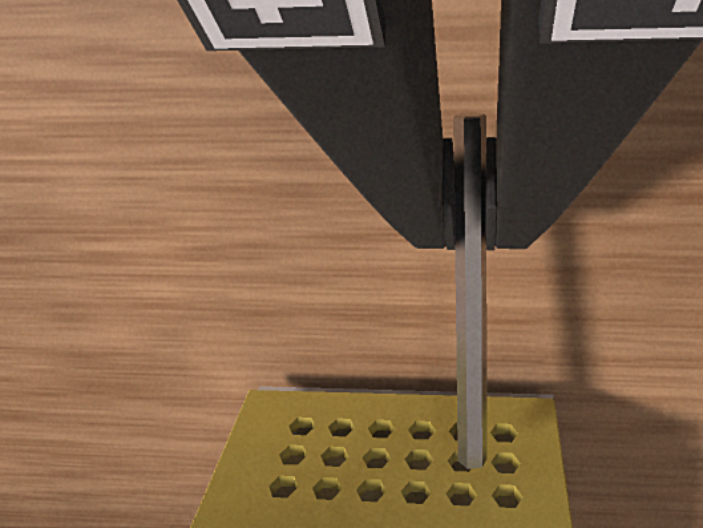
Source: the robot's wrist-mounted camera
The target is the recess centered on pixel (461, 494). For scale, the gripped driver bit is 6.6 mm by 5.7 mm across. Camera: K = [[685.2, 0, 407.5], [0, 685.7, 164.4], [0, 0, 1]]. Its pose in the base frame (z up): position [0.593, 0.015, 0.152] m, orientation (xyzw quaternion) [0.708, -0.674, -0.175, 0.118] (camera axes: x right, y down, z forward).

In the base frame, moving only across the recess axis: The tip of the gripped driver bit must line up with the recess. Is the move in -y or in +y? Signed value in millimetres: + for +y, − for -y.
2.5

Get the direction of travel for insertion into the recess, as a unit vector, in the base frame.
[-1.00, -0.08, 0.00]

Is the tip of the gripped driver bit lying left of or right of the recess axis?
Right

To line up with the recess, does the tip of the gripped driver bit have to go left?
Yes

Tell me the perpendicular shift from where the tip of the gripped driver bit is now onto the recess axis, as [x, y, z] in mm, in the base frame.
[-0.2, 2.5, 3.4]

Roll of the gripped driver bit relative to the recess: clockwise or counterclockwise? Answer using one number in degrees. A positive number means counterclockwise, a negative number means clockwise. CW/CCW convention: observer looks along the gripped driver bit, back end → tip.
10

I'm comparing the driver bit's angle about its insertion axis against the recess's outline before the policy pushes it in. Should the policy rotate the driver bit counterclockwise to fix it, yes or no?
No.

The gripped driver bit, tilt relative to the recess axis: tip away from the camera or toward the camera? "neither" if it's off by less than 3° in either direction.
Toward

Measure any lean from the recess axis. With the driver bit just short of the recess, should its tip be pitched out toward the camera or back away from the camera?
Back away from the camera

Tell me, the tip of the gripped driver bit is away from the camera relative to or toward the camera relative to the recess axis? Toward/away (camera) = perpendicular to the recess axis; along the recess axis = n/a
Away

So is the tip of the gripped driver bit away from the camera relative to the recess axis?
Yes

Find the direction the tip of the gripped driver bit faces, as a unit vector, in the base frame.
[-0.98, -0.08, 0.18]

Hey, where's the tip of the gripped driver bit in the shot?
(472, 461)

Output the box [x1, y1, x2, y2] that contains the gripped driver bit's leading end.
[458, 452, 486, 470]

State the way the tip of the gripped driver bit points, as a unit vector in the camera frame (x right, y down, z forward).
[0.03, 0.97, 0.23]

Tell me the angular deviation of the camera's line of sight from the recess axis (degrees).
41

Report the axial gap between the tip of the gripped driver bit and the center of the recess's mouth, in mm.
6.3

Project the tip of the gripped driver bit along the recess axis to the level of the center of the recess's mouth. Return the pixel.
(472, 482)

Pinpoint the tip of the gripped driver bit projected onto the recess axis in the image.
(460, 473)
